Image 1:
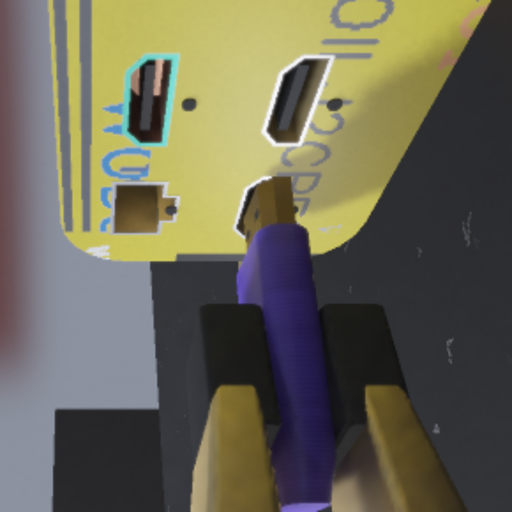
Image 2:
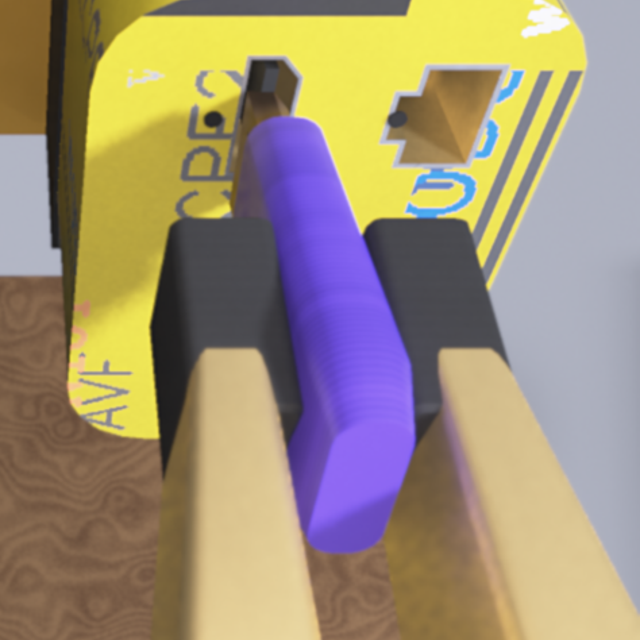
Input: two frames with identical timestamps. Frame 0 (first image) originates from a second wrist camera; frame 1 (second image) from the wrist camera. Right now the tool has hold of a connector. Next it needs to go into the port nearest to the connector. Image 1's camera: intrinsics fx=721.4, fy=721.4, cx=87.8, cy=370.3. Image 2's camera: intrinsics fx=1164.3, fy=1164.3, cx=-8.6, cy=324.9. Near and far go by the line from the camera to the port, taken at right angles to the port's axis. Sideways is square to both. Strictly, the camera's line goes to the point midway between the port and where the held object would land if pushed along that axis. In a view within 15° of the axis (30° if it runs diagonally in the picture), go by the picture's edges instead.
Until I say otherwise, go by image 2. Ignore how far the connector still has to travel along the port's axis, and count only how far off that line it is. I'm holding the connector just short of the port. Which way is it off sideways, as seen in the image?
Left.
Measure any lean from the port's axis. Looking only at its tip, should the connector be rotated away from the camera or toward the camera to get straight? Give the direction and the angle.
Toward the camera, 7°
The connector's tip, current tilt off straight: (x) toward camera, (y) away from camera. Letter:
y
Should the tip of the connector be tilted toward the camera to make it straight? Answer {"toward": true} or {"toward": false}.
{"toward": true}
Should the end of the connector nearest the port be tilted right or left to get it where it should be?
right
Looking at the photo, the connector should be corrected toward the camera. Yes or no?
Yes
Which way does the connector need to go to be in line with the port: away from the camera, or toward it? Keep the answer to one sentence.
It needs to go toward the camera.
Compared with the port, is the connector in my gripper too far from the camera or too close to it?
It's too far from the camera.
